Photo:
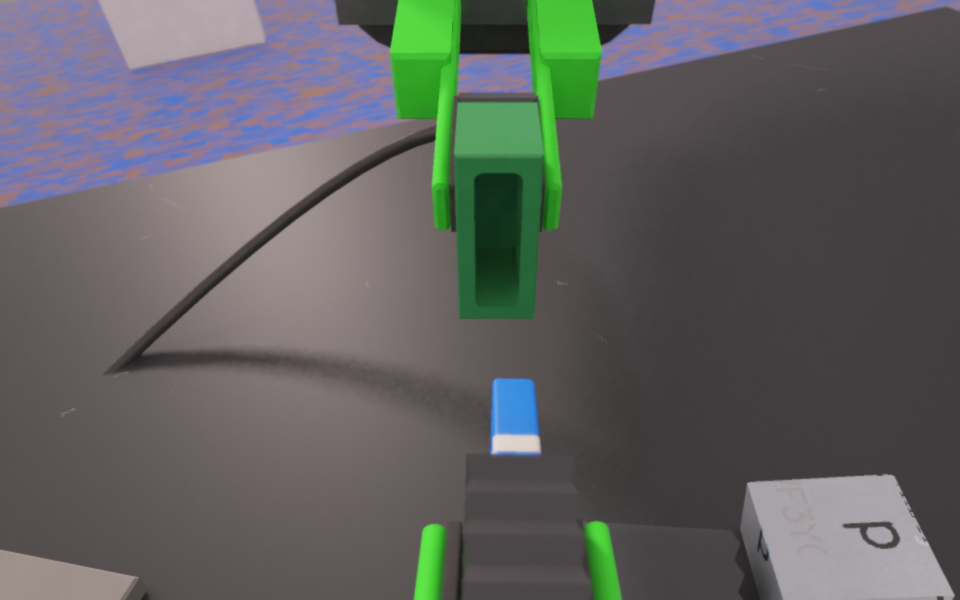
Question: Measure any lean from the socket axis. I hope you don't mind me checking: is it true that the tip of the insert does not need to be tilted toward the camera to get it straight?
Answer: No
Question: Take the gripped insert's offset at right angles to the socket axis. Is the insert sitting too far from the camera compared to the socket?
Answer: Yes
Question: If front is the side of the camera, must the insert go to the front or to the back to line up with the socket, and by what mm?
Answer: To the front, 14.9 mm.
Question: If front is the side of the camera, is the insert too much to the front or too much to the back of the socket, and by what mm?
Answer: Too much to the back, 14.9 mm.
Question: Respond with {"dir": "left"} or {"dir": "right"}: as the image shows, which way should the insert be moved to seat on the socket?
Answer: {"dir": "left"}
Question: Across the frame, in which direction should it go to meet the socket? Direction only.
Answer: left
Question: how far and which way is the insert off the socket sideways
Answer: 1.2 mm right
